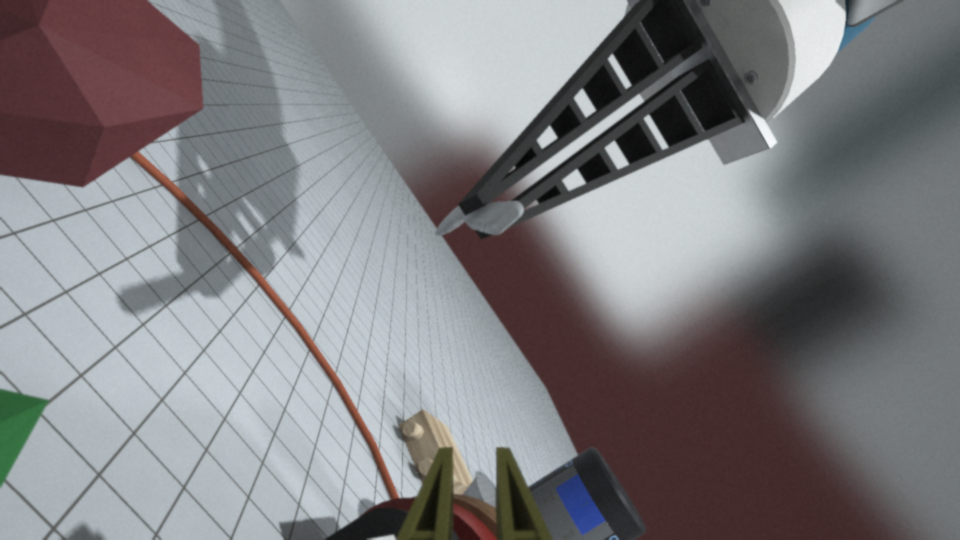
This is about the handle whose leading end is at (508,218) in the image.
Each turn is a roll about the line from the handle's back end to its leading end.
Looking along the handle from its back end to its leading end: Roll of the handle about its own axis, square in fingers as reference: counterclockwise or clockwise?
Clockwise

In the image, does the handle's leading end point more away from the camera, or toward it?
Toward
